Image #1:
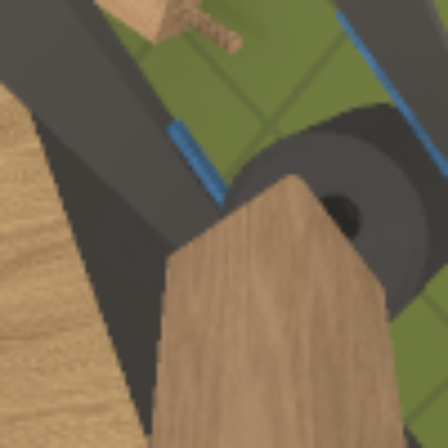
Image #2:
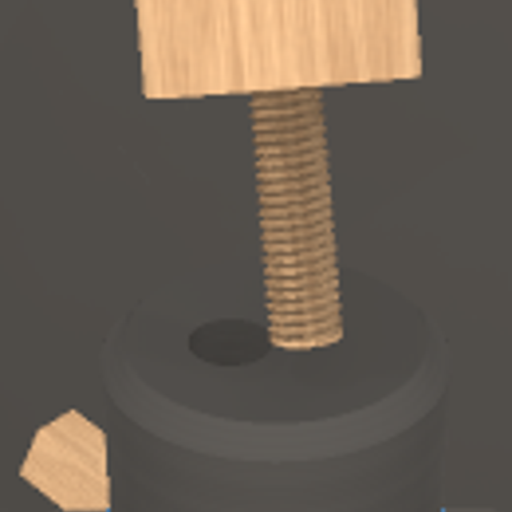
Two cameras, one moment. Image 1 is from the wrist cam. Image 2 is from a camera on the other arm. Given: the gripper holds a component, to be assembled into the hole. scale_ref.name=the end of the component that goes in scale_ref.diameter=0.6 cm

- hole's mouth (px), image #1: x=335, y=219
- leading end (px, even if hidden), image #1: x=274, y=219
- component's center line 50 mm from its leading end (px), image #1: x=278, y=371
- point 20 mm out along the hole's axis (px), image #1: x=303, y=242
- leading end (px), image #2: x=306, y=338
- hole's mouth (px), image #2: x=230, y=342
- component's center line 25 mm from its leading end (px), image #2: x=280, y=28
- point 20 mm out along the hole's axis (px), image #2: x=227, y=126
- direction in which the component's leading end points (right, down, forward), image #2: [0.09, 0.98, 0.17]
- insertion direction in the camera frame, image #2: [0.00, 0.89, 0.46]
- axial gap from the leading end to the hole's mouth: 3.4 mm
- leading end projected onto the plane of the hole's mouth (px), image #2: x=306, y=373
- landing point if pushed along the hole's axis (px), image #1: x=280, y=215
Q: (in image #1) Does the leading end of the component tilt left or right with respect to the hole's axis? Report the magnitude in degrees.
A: left, 14°
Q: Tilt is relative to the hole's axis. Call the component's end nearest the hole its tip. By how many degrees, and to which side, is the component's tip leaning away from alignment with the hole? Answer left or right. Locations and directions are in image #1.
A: 14 degrees, left
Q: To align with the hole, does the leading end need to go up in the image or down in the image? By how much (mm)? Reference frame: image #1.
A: down, 0.3 mm
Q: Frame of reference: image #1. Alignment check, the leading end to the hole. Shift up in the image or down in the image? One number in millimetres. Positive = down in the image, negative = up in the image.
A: 0.3
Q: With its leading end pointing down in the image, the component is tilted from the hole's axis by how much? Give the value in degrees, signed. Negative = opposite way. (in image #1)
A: -12
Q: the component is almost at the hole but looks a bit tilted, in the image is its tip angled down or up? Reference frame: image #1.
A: its tip is angled up.
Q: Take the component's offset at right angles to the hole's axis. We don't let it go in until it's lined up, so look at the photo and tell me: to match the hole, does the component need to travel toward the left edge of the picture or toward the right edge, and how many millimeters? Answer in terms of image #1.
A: Toward the right edge, 7.7 mm
